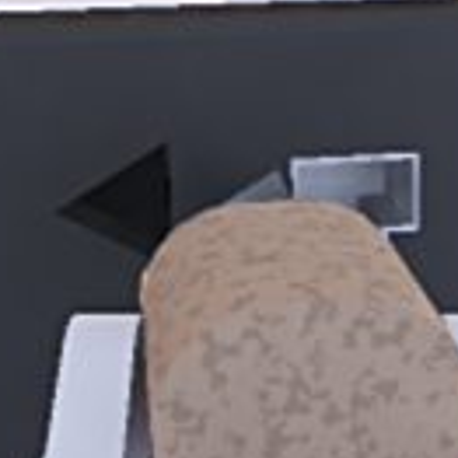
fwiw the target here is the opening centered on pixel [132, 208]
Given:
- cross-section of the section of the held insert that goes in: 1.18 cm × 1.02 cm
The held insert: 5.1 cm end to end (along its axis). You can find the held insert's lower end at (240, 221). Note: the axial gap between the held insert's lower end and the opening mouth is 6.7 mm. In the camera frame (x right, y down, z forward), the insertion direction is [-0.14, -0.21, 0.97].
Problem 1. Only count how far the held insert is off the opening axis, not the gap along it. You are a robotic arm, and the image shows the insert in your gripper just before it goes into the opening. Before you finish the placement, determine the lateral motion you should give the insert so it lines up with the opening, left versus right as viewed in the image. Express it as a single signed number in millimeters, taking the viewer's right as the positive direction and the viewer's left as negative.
-10.4 mm

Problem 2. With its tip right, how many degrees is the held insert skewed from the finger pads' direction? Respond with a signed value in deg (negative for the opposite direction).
-8

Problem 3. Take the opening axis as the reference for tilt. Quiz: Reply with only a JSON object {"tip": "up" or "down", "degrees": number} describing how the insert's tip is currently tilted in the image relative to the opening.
{"tip": "up", "degrees": 2}

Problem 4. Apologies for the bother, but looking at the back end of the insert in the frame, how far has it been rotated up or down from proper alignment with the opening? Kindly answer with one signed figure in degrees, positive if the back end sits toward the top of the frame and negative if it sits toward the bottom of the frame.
-2°
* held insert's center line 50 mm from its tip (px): (316, 446)
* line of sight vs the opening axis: 14°
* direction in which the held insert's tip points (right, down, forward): [-0.13, -0.25, 0.96]
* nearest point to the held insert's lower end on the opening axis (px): (134, 224)
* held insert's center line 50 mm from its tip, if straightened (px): (322, 415)
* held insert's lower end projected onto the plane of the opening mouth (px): (233, 205)
